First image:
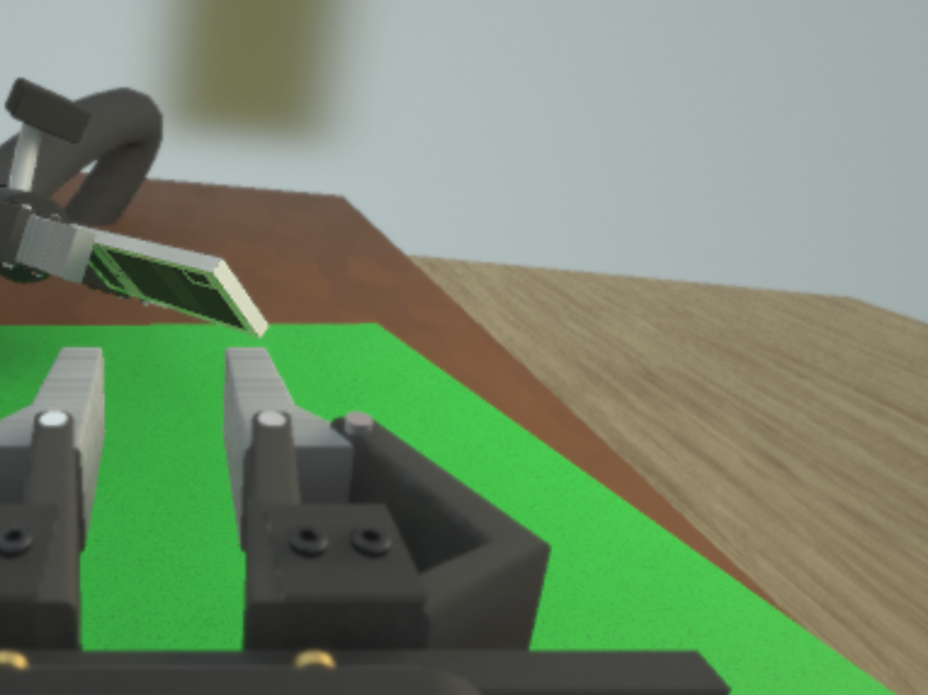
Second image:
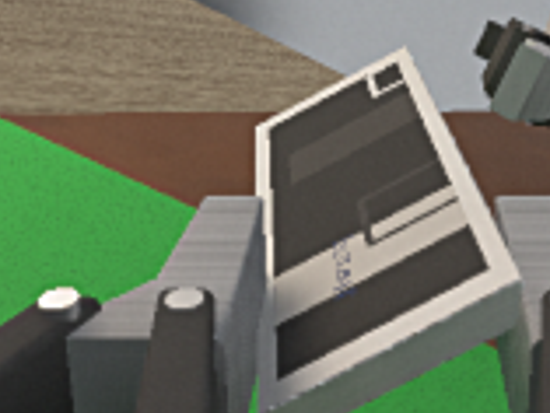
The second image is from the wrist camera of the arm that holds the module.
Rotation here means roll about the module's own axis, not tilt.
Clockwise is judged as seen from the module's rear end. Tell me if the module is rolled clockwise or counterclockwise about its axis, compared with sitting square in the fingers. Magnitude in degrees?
Counterclockwise, 27°
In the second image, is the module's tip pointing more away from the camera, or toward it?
Away
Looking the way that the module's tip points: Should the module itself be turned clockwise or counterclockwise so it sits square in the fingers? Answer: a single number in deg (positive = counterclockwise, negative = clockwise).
-27
